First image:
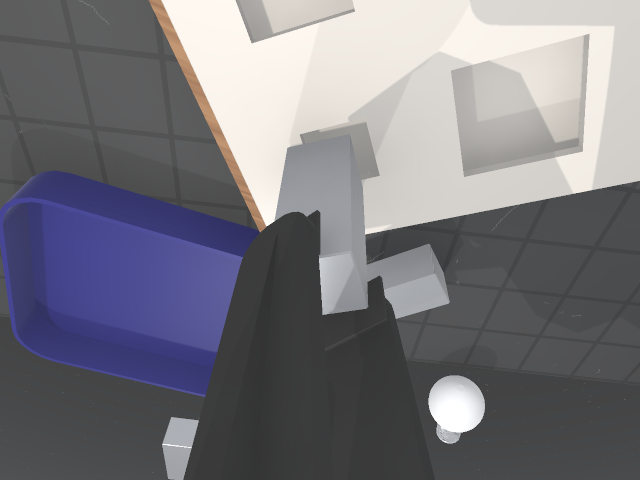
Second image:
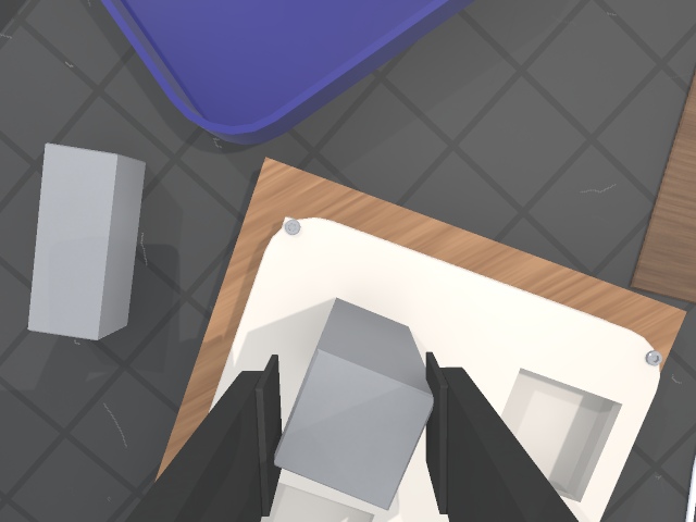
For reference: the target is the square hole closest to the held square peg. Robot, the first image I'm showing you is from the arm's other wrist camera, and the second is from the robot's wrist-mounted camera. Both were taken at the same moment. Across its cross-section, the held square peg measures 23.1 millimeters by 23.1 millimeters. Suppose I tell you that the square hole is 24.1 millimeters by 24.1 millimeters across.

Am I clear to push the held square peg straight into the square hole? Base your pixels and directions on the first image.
No. Swing the held square peg's tail end 2.0° toward the camera, pivoting on its tip. Roll it 2.0° counterclockwise, as seen from its tail end. Shift the held square peg 5 mm right and 5 mm toward the camera. Then guide it straight in.
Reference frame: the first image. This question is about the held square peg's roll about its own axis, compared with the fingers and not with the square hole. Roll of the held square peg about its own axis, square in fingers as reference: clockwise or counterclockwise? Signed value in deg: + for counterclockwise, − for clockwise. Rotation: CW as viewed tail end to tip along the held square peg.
-23.2
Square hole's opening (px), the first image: (340, 155)
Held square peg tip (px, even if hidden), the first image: (326, 167)
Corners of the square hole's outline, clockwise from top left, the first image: (299, 134), (365, 117), (379, 175), (318, 189)
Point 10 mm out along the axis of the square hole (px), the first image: (340, 169)
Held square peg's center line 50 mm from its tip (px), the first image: (321, 259)
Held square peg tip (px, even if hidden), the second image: (357, 346)
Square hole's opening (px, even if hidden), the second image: (359, 368)
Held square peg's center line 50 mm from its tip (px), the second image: (354, 408)
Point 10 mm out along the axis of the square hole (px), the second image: (360, 379)
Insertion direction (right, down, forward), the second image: [-0.01, -0.10, 0.99]
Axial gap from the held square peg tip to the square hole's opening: 1 mm
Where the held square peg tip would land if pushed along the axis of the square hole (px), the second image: (357, 346)
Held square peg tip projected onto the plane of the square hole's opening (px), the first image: (326, 166)
